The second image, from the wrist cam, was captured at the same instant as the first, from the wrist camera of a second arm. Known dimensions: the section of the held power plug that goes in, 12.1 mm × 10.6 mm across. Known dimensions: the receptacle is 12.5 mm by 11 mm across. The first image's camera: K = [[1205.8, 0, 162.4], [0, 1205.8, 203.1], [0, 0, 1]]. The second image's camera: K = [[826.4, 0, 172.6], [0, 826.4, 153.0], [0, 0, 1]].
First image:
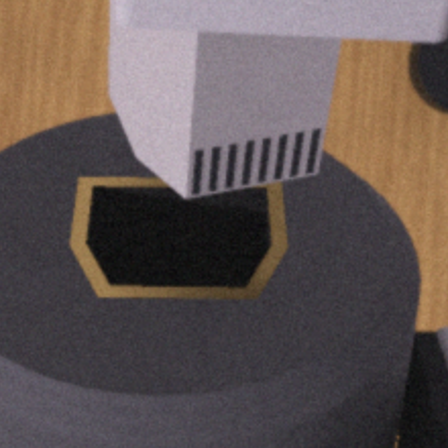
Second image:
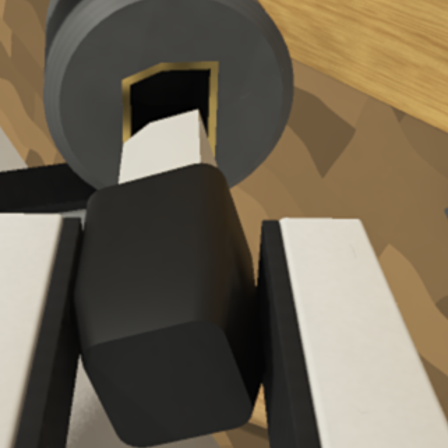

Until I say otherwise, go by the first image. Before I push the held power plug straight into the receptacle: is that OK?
No. Swing the held power plug's tail end 3 degrees left and 8 degrees farther from the camera, pivoting on its tip. Twist it 19 degrees clockwise, as seen from its tail end. Shift the held power plug 2.8 mm left and 0.6 mm farther from the camera. Then slide it straight in.
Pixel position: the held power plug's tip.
(223, 133)
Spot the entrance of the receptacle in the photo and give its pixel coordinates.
(178, 234)
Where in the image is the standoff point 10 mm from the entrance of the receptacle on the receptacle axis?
(179, 109)
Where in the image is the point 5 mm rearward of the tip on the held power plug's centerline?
(229, 70)
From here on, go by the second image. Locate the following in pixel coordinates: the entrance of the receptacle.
(169, 112)
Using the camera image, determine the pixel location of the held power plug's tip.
(172, 159)
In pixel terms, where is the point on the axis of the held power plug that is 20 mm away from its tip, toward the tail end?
(171, 250)
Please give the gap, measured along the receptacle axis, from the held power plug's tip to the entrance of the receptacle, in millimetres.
8.7
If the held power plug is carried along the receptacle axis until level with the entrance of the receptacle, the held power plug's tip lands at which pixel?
(164, 130)
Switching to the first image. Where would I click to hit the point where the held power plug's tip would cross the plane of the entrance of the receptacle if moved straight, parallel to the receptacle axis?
(220, 241)
